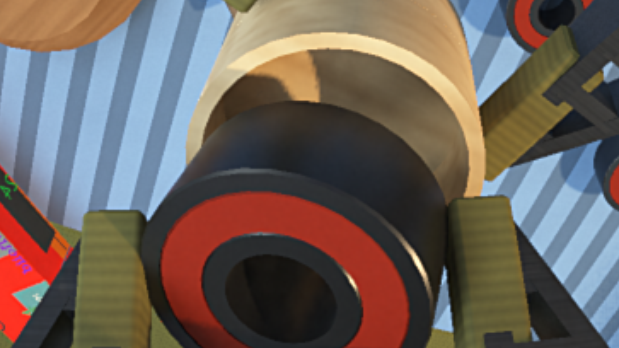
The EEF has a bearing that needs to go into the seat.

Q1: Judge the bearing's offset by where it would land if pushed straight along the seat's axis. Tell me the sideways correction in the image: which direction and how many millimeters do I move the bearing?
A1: Right, 1.3 mm
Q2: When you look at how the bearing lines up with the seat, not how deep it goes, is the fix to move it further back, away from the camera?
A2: No
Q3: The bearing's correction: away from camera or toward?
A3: Toward the camera.
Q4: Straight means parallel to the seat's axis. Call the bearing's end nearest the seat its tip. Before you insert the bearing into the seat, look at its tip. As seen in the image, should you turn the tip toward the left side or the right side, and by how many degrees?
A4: The left side, 9.1 degrees
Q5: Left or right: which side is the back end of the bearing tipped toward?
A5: Left
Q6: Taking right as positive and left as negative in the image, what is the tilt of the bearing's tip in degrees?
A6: 9.1°
